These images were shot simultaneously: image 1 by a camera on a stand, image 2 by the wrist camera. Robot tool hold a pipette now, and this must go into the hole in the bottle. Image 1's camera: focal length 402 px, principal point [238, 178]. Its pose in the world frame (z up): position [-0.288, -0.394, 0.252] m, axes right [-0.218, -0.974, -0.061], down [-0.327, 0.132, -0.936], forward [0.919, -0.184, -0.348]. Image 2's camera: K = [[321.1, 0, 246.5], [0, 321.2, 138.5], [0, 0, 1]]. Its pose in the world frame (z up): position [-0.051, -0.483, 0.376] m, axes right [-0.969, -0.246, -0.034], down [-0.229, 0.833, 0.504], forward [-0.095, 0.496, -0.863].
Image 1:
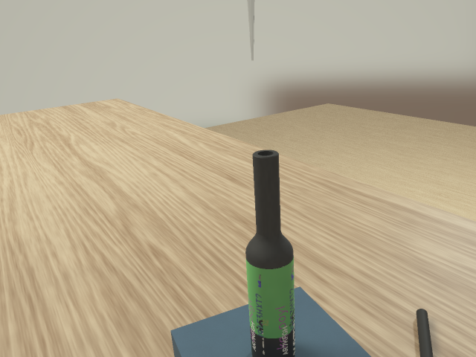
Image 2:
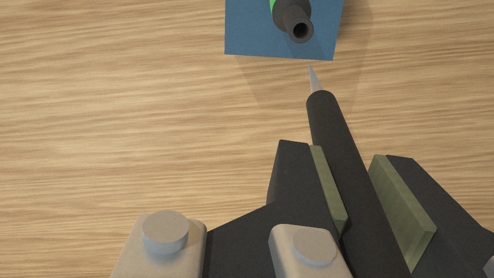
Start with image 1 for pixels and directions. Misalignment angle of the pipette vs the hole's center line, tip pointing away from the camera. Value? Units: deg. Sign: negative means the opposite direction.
-5

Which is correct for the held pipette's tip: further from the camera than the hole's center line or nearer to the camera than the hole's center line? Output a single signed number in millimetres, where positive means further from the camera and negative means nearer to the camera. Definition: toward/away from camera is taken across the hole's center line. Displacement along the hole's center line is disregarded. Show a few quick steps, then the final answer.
Image 1: tip at [252, 60], hole at [265, 153]
Image 2: tip at [309, 66], hole at [301, 30]
Let g be the gap along the axis, d the offset away from image 1's camera, and s the offset to the right in image 1
s ≈ -4.8 mm
In image 1 it looks 46.8 mm out along the axis: 0.96 g + 0.29 d = 46.8
In image 2 it looks 15.1 mm out along the axis: 0.24 g - 0.85 d - 0.47 s = 15.1
Solving: g = 49.1 mm, d = -1.2 mm
So: -1.2

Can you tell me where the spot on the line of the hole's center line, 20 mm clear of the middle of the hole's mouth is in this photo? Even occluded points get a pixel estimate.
[264, 117]

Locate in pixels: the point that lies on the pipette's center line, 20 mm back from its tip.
[251, 18]

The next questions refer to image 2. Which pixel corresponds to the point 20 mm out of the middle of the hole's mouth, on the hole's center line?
[305, 39]

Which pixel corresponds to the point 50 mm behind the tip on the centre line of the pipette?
[322, 107]

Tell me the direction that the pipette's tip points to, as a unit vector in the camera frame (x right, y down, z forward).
[0.10, -0.45, 0.89]

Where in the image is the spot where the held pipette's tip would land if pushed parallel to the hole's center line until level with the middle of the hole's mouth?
[298, 39]

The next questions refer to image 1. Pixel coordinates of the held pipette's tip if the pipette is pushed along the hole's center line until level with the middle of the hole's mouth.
[256, 154]
